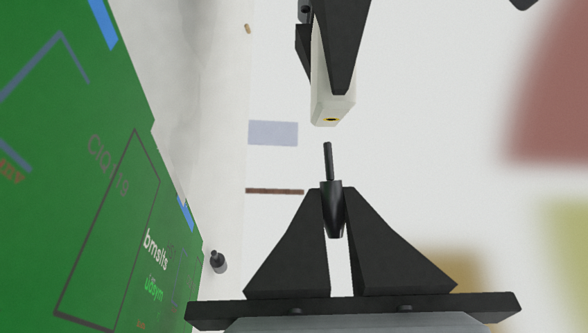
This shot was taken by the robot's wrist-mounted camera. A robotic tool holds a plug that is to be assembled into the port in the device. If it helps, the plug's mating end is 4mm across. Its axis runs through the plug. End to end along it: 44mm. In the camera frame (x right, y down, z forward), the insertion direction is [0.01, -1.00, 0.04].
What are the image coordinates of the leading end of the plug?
x=327, y=142
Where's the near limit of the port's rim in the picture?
x=331, y=118
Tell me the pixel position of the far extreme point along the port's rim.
x=331, y=120
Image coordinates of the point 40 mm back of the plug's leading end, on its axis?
x=334, y=228
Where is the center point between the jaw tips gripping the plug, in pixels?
x=331, y=189
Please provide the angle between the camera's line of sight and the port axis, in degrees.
78°
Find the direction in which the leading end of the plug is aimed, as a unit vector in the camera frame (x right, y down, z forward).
[-0.08, -1.00, 0.04]
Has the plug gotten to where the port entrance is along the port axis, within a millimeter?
No
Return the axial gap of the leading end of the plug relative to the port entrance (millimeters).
9 mm
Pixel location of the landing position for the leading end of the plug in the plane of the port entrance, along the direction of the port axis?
x=327, y=122
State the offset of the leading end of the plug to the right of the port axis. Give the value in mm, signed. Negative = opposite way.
-2
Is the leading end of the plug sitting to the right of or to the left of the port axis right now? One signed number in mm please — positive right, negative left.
-2
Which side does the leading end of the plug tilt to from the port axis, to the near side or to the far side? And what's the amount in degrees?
Near side, 1°
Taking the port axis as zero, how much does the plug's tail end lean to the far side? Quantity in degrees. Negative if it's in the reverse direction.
1
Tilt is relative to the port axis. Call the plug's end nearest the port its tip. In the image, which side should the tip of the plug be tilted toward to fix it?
Right
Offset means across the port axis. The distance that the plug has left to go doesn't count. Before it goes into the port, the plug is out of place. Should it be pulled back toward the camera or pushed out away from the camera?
Pulled back
